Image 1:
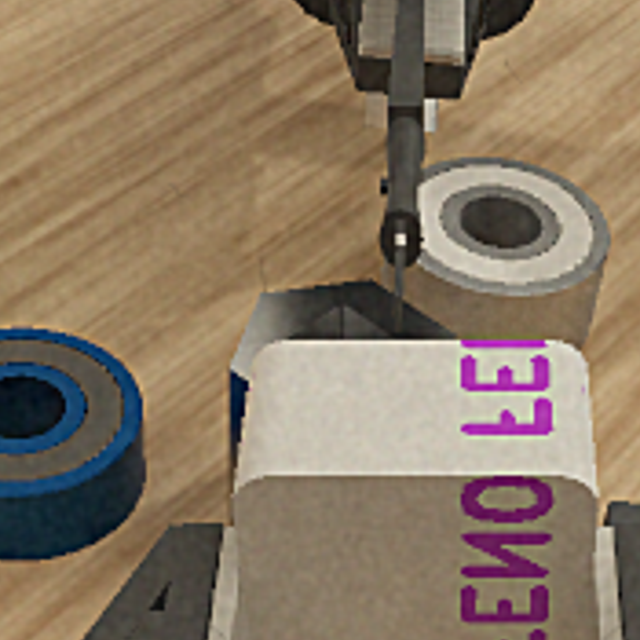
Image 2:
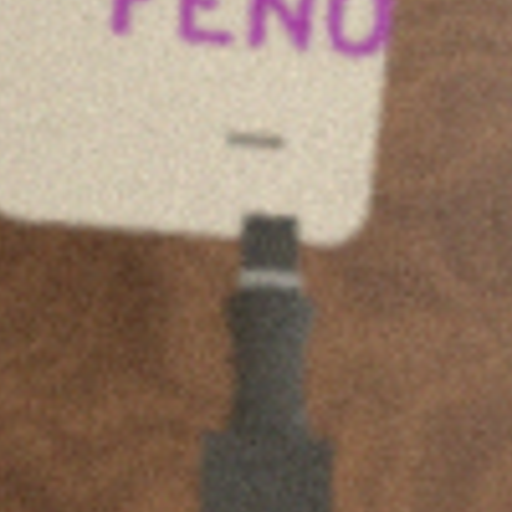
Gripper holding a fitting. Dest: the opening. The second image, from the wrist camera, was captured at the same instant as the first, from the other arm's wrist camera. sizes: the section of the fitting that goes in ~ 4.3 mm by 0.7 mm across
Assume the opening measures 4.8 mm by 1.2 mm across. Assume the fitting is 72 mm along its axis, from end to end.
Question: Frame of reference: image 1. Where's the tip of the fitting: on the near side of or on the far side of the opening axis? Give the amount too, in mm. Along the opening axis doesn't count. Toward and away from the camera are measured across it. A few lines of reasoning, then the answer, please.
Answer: Image 1: tip at [397, 314], opening at [365, 430]
Image 2: tip at [270, 217], opening at [254, 141]
Let g be the gap along the axis, d the offset away from image 1's camera, and s the offset to the right in image 1
s ≈ 2.2 mm
In image 1 it looks 10.4 mm out along the axis: 0.66 g - 0.76 d + 0.01 s = 10.4
In image 2 it looks 1.3 mm across the axis (right is positive): -1.0 d - 0.03 s = 1.3
Solving: g = 14.2 mm, d = -1.4 mm
Final answer: Near side, 1.4 mm
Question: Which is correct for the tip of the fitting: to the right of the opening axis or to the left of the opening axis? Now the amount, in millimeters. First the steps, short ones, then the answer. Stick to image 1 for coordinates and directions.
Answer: Tip at [397, 314], opening at [365, 430]
Gap along the axis ≈ 14.2 mm
Pushed straight in, it lands at [392, 418]
Its miss has a component of 26.4 px right
Scale that way ≈ 11.97 px/mm
Offset = 26.4 / 11.97 = 2.2 mm
Final answer: Right, 2.2 mm
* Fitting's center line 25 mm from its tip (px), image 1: [404, 162]
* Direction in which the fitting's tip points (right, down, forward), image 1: [0.00, 0.74, -0.67]
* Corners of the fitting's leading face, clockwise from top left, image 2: [242, 211], [299, 215], [299, 223], [241, 219]
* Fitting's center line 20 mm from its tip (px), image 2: [268, 380]
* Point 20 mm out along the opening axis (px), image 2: [251, 287]
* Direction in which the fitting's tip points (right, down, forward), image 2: [-0.02, -0.74, 0.67]
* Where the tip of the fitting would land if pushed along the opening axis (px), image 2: [272, 116]
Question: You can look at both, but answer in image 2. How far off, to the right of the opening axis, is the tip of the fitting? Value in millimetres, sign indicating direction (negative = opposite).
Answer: 1.4
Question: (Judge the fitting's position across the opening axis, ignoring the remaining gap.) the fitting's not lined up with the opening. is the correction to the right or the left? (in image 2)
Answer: to the left
